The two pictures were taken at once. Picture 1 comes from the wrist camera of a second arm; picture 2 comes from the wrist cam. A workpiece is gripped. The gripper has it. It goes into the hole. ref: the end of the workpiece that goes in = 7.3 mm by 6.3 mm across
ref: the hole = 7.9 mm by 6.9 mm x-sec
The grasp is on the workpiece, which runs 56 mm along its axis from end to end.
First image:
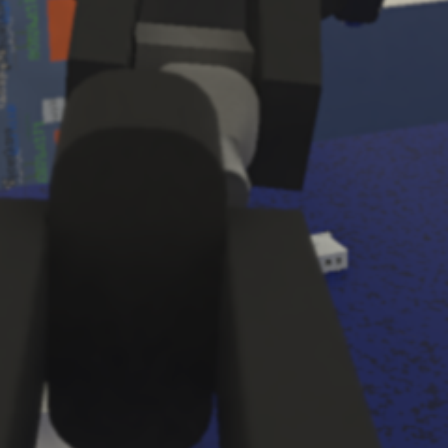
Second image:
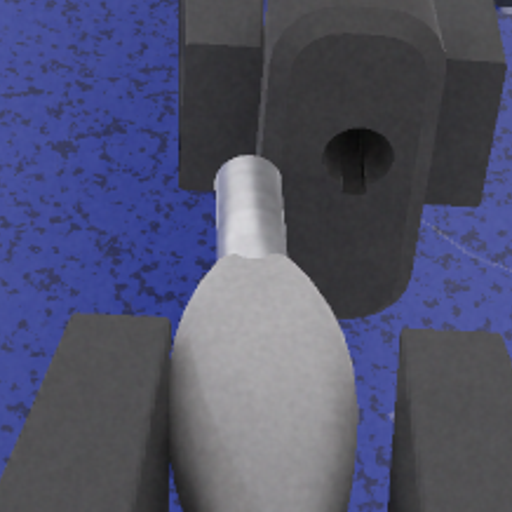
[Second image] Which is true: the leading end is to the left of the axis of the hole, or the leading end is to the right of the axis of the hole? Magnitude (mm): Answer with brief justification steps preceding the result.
Leading end at [248, 179], hole at [358, 157]
Gap along the axis ≈ 3.0 mm
Pushed straight in, it lands at [248, 161]
Its miss has a component of 110.1 px left
Scale that way ≈ 10.29 px/mm
Offset = 110.1 / 10.29 = 10.7 mm
=> 10.7 mm left

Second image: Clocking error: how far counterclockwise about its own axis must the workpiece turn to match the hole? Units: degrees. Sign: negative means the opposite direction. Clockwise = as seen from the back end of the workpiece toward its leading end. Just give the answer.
-3

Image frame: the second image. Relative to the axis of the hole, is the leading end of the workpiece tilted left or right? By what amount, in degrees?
2° left

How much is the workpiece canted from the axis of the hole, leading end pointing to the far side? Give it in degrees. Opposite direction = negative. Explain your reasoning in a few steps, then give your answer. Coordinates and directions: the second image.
If it were straight, the workpiece would be seen about 35° from end-on
It's seen about 42° from end-on
Its back end leans 42 - 35 = 7° to the far side, so its leading end points to the near side
=> -7
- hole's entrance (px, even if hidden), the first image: [128, 194]
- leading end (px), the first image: [223, 194]
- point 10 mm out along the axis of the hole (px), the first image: [130, 153]
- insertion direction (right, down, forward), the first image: [-0.02, 0.33, -0.94]
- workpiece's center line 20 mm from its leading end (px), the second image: [257, 336]
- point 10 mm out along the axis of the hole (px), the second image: [365, 219]
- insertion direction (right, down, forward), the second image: [0.01, -0.53, 0.85]
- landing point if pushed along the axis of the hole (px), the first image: [225, 207]

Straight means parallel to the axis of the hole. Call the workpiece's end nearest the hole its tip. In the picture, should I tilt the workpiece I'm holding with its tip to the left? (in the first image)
Yes

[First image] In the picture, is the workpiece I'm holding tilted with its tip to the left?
No
